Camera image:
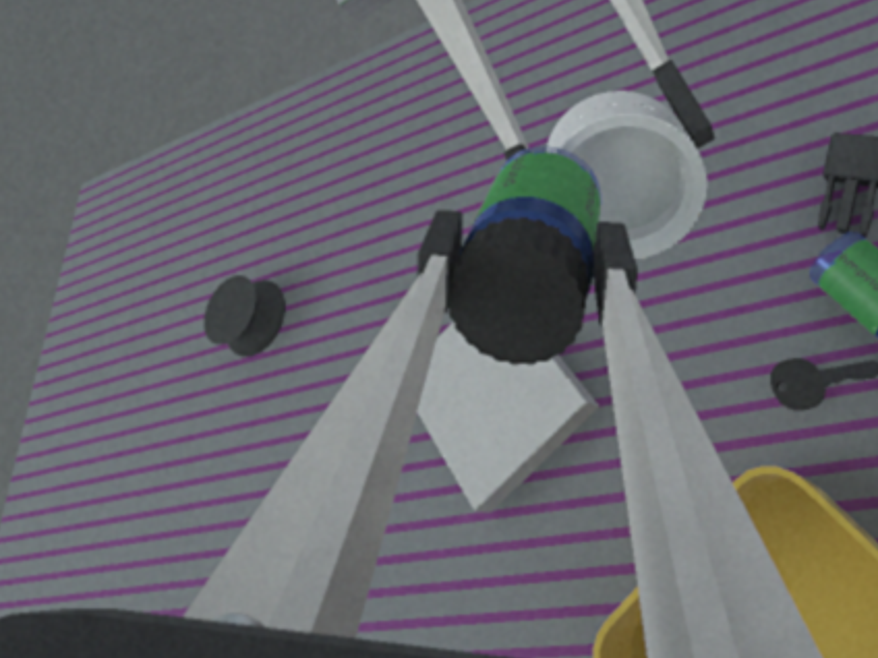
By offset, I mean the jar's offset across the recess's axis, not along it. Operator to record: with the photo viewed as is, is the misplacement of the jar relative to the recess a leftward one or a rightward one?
Leftward
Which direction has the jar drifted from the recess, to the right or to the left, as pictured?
It has drifted to the left.
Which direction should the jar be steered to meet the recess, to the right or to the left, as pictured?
It should be steered to the right.
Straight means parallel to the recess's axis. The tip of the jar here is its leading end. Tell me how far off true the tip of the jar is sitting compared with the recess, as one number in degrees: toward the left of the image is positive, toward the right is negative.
-6°
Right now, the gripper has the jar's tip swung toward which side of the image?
Right
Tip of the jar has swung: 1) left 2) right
2
